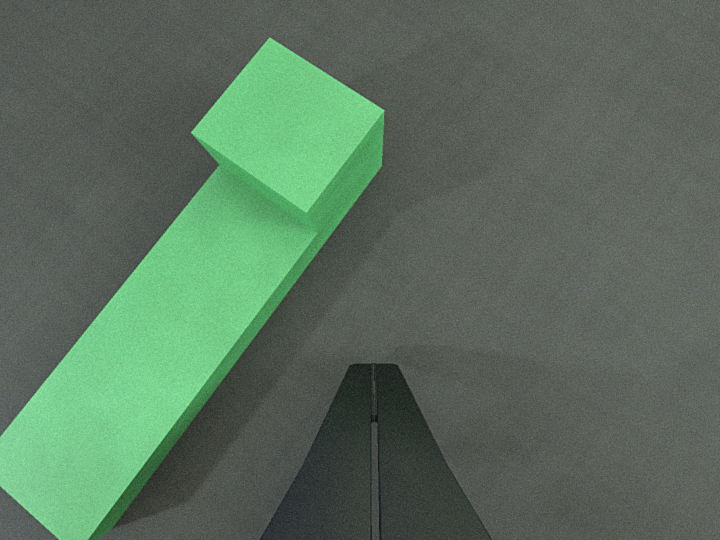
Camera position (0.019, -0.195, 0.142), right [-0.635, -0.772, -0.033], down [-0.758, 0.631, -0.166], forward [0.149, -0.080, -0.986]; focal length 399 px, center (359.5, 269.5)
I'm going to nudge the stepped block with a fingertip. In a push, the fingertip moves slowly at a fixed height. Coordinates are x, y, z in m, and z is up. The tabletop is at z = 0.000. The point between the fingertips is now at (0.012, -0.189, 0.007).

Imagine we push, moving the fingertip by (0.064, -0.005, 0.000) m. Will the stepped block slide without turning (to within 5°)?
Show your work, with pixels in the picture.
The push goes from (373, 366) to (268, 213).
In the picture, it goes mostly up.
The center of mass is at (222, 263). Projected to the push's height, it's at (227, 266).
The push's line passes right of the center of mass.
Pushing up, right of the center of mass, turns it counterclockwise.
Answer: No
